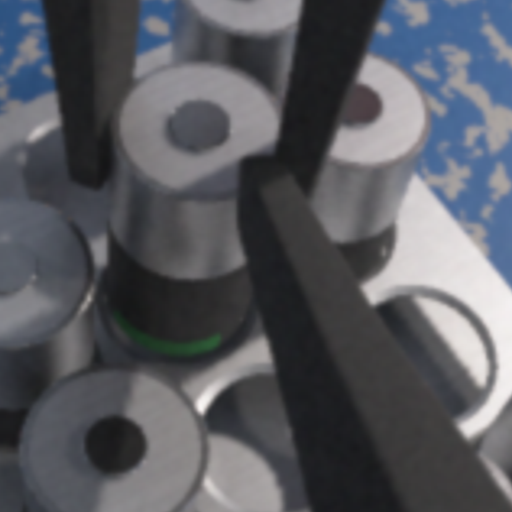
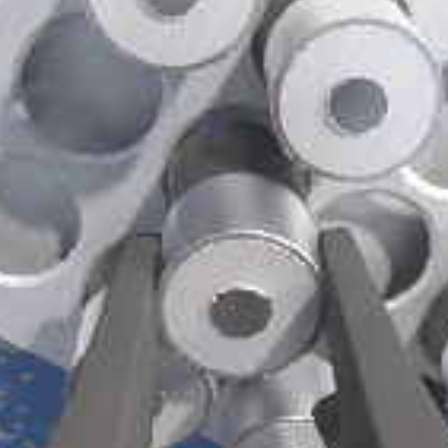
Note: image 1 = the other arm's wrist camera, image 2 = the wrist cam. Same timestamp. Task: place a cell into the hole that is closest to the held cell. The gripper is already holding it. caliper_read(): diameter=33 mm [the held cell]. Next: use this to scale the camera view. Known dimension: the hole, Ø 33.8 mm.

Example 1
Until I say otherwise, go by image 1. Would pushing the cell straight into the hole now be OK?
Yes. It's lined up and straight, so slide it straight in.
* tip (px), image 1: (177, 290)
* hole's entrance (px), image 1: (177, 297)
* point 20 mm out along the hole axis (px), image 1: (183, 251)
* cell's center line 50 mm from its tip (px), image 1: (195, 161)
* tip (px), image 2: (235, 181)
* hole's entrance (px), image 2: (236, 176)
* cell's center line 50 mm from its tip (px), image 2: (240, 281)
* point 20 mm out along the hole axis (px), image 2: (237, 210)
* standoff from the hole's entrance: 3.0 mm
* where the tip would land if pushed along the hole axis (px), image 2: (235, 177)
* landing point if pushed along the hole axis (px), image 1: (177, 297)
